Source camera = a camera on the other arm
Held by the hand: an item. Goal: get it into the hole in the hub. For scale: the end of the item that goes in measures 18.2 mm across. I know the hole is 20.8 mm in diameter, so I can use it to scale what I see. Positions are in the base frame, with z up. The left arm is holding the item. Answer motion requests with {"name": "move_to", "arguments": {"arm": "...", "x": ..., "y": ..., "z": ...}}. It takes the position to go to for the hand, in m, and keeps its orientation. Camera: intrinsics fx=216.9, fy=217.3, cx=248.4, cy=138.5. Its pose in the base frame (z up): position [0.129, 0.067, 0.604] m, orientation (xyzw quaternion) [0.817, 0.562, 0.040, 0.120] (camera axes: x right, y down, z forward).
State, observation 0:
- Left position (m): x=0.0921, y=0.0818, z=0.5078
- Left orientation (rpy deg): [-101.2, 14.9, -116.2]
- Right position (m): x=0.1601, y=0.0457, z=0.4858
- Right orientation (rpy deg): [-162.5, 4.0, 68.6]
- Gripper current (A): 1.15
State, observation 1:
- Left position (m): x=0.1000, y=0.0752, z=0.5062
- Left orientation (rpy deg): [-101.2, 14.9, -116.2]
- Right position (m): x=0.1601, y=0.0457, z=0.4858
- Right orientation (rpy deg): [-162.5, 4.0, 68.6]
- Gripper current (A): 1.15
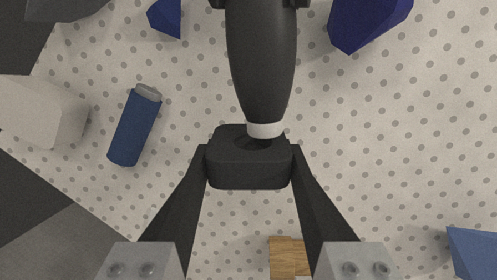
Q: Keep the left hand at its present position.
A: {"name": "move_to", "arguments": {"arm": "left", "x": 0.1000, "y": 0.0752, "z": 0.5062}}
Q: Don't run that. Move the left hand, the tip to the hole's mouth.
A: {"name": "move_to", "arguments": {"arm": "left", "x": 0.1031, "y": 0.0670, "z": 0.5028}}
